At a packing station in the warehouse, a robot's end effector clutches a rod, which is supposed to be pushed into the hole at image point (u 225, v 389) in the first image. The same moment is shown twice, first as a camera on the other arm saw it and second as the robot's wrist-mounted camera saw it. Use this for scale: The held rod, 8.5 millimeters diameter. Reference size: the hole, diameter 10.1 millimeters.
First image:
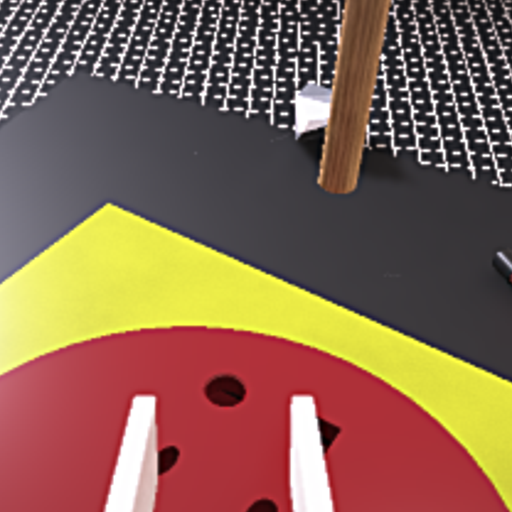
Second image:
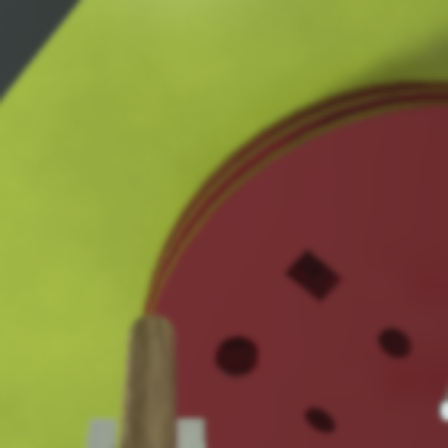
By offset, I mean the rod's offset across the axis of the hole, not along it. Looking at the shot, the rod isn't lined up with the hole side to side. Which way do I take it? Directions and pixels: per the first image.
Left
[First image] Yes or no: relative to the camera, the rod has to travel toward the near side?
Yes
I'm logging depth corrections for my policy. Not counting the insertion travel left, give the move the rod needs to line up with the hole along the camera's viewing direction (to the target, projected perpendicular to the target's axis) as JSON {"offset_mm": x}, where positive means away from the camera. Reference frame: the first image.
{"offset_mm": -24.5}
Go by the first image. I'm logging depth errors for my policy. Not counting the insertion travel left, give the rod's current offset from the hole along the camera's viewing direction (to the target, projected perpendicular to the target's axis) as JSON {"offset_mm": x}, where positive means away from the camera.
{"offset_mm": 24.5}
